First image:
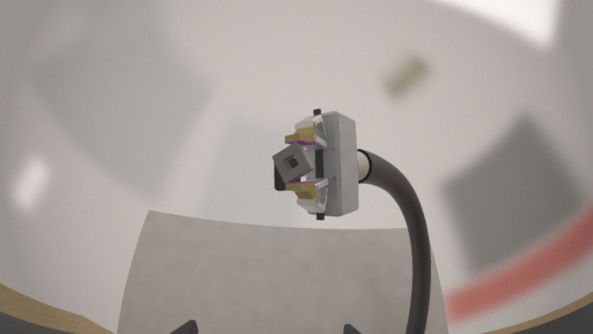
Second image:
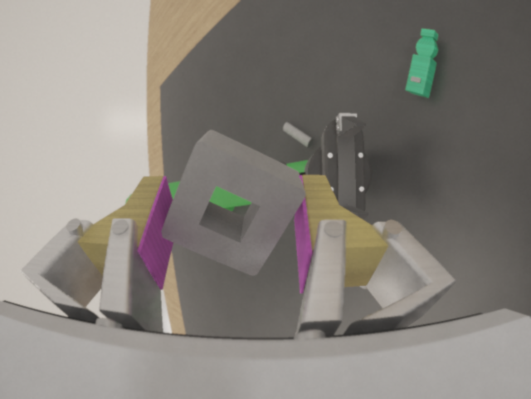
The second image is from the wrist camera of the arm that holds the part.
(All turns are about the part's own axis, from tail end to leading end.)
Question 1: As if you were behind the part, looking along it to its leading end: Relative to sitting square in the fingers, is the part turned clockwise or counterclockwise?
Clockwise
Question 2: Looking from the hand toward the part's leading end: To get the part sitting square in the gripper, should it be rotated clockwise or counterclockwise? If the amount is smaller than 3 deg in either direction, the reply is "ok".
Counterclockwise
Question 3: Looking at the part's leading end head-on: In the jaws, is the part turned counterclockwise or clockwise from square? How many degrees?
27 deg counterclockwise
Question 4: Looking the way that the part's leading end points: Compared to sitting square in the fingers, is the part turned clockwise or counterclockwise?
Clockwise
